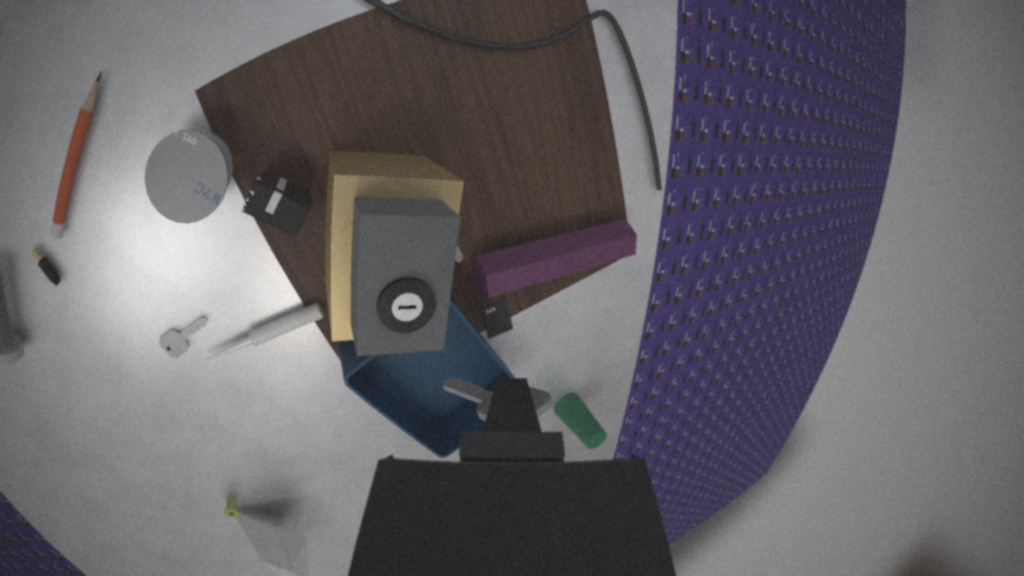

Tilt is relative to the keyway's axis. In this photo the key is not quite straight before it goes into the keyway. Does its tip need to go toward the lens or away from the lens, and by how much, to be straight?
Toward the lens, 12°

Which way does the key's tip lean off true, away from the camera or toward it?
Away

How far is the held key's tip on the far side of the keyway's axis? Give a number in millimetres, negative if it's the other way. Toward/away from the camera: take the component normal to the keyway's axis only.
18.2

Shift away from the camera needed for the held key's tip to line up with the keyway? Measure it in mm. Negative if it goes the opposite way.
-18.2

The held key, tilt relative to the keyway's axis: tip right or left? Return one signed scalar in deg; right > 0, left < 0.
-26

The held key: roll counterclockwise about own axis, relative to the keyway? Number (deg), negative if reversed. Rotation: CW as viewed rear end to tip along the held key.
11

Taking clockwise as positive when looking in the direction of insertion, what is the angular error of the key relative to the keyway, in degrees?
-11°
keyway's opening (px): (407, 307)
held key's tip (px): (447, 381)
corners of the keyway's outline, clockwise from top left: (398, 305), (416, 304), (416, 308), (398, 309)
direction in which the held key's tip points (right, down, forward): [-0.71, -0.06, 0.70]
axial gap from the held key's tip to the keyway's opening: 37.3 mm
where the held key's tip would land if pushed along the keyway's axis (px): (424, 334)
